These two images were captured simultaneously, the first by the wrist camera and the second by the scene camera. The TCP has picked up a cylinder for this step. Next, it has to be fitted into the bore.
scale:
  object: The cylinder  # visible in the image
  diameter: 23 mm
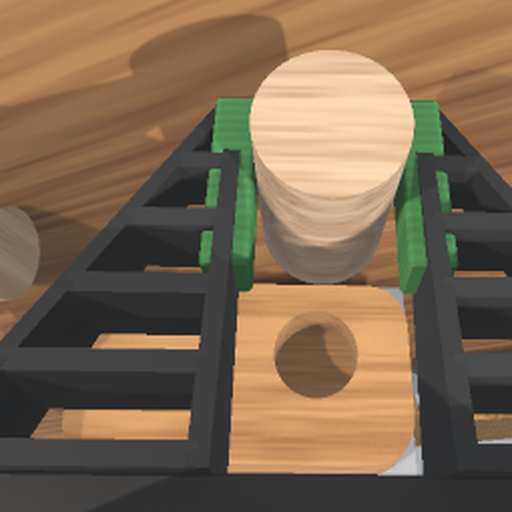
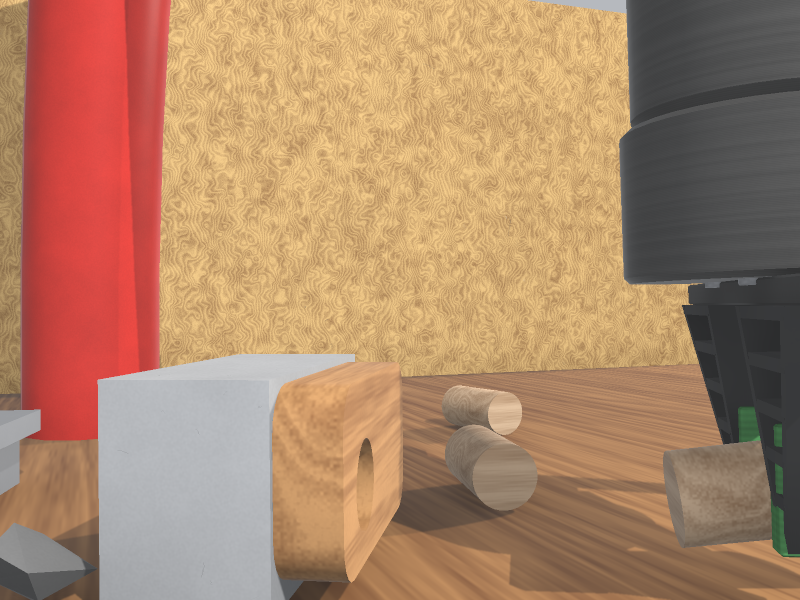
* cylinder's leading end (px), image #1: (322, 224)
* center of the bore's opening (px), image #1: (316, 353)
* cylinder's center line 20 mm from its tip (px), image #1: (325, 186)
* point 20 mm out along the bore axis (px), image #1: (317, 329)
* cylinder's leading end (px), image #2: (673, 498)
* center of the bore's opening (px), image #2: (365, 484)
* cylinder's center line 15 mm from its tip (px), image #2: (737, 492)
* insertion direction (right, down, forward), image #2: [-0.99, 0.01, 0.15]
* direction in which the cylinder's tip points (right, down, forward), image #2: [-0.98, 0.14, 0.14]
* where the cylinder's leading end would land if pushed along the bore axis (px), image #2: (366, 491)
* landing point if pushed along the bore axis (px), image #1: (314, 345)

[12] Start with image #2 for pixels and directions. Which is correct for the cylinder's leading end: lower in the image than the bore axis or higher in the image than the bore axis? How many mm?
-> 2 mm lower

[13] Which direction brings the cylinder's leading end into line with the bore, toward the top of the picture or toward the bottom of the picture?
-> up

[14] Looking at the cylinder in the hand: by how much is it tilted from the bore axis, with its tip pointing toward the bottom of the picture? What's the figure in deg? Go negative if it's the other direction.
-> +7.3

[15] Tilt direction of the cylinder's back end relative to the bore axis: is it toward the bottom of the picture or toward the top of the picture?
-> up

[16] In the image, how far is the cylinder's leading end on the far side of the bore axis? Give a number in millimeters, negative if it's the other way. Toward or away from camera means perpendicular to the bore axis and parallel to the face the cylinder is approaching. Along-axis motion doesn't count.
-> +1
